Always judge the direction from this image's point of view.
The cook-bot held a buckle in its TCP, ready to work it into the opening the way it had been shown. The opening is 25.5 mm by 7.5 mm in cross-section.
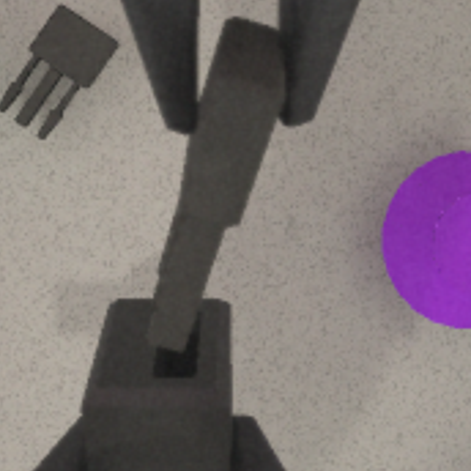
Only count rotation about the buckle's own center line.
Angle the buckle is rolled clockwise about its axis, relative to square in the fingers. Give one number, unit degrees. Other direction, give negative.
+15

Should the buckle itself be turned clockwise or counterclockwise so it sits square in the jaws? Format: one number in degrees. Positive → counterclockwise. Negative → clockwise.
+15
